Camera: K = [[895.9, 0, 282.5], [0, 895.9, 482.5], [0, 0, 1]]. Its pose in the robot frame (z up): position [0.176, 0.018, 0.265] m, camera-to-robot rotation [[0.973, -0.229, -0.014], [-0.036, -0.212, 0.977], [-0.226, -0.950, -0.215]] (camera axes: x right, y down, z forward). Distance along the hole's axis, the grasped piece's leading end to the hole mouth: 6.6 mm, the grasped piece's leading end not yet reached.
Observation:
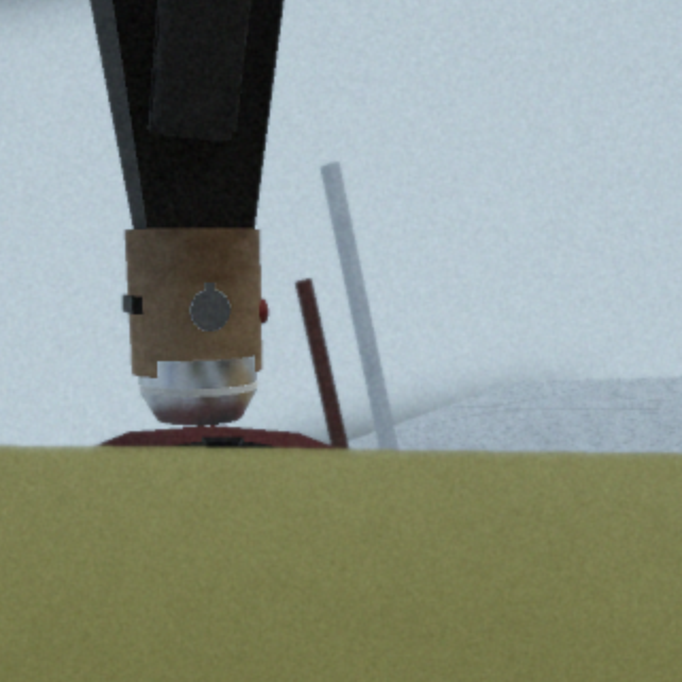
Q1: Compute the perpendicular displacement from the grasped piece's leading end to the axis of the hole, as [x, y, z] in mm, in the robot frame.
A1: [4.6, -1.6, -1.3]
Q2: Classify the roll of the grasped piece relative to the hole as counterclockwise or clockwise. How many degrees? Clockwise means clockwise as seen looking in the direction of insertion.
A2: Counterclockwise, 16°
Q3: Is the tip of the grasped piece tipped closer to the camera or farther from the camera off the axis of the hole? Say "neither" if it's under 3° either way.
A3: neither
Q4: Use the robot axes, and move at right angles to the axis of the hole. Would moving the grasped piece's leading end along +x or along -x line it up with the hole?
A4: +x
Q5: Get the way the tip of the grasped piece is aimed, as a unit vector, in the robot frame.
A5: [-0.22, 0.04, -0.98]
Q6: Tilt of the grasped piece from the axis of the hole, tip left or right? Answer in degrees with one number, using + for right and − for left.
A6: 2
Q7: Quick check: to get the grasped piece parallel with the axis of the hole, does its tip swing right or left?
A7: Left
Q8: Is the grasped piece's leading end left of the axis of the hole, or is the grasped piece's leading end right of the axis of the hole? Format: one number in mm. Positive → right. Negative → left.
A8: -4.7
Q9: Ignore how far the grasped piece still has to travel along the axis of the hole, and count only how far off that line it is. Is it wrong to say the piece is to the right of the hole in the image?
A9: Yes
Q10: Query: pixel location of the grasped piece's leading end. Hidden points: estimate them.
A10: [199, 417]
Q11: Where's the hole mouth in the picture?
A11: [224, 454]
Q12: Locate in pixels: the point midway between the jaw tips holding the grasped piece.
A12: [174, 130]
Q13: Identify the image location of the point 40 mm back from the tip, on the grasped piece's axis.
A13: [192, 190]
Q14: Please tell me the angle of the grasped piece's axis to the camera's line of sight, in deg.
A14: 80°
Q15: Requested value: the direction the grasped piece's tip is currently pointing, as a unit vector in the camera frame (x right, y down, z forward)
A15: [0.01, 0.97, 0.25]
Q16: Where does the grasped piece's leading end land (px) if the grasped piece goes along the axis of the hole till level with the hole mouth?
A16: [199, 452]
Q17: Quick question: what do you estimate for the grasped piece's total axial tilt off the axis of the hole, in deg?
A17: 2°
